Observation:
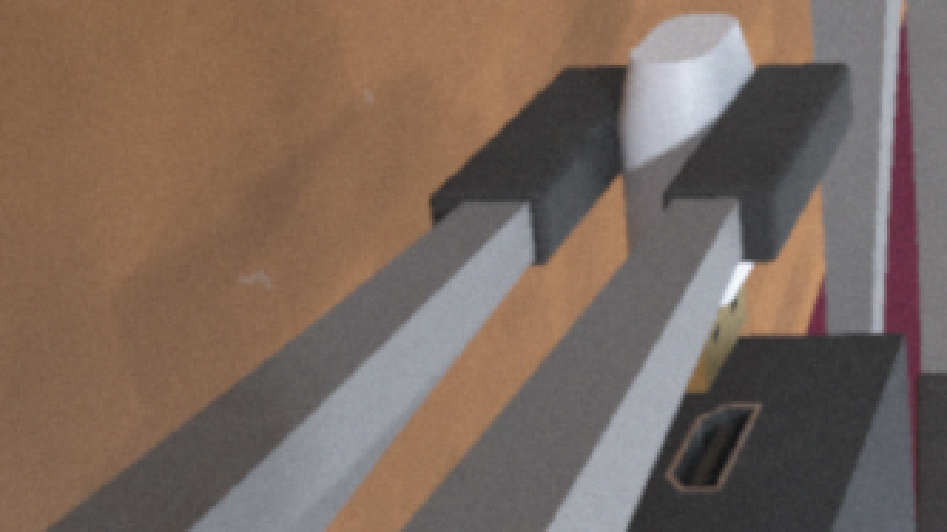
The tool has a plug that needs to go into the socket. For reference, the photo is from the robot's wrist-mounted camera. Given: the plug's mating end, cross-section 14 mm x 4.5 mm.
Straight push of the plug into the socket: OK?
Yes. It's lined up and straight, so guide it straight in.
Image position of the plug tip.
(705, 357)
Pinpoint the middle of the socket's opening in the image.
(711, 446)
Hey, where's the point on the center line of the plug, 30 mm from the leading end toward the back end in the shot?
(687, 77)
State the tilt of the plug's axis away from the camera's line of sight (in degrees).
62°
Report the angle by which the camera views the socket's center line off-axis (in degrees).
60°
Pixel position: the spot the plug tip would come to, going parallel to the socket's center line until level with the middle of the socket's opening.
(711, 446)
